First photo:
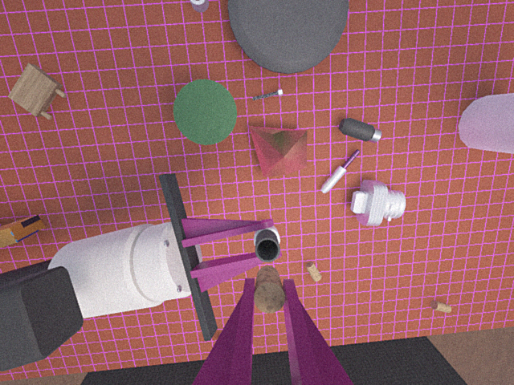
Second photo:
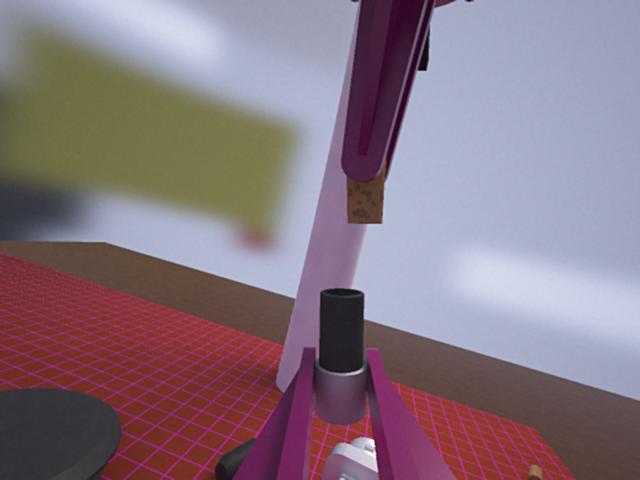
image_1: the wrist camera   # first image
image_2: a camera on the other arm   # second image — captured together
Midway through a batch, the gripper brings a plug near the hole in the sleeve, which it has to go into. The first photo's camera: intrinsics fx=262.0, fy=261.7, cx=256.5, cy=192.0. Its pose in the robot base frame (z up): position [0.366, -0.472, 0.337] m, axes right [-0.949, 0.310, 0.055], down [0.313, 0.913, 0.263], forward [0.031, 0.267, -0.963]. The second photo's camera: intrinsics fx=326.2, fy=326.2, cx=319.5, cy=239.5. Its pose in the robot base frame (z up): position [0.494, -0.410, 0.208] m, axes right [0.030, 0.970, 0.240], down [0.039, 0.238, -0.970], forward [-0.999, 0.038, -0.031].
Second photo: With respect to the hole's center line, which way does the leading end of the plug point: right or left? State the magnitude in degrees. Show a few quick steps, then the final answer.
Leading end at [364, 223]
10 mm back along its center line: [365, 195]
If it were straight, that would be at [365, 195]
The difference has a component of 0.0 px right
At about 2.87 px/mm, that's 0.0 / 2.87 = 0.0 mm
Its rear end leans asin(0.0 / 10) = 0° that way
Answer: 0 degrees
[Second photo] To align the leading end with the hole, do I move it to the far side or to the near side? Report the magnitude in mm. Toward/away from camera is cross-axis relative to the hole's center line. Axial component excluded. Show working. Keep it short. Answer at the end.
The second photo: leading end at [364, 223], hole at [342, 292]
The first photo: leading end at [268, 276], hole at [267, 250]
Let g be the gap along the axis, d the offset away from the second photo's camera, and s the offset to the right in the second photo
s ≈ 7.5 mm
In the second photo it looks 24.0 mm out along the axis: 0.98 g + 0.19 d - 0.01 s = 24.0
In the first photo it looks -1.1 mm across the axis (right is positive): 1.0 d + 0.09 s = -1.1
Solving: g = 24.9 mm, d = -1.8 mm
Answer: Far side, 1.8 mm
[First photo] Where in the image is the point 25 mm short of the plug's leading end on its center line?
[269, 297]
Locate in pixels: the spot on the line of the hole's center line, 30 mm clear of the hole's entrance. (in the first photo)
[269, 265]
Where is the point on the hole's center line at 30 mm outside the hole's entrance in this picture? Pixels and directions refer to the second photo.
[343, 209]
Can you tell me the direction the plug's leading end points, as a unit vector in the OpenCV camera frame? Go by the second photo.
[-0.02, 1.00, 0.04]
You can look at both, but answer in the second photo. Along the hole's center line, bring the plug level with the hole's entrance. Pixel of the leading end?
[363, 293]
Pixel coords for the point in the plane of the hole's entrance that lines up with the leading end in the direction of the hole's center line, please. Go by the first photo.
[266, 262]
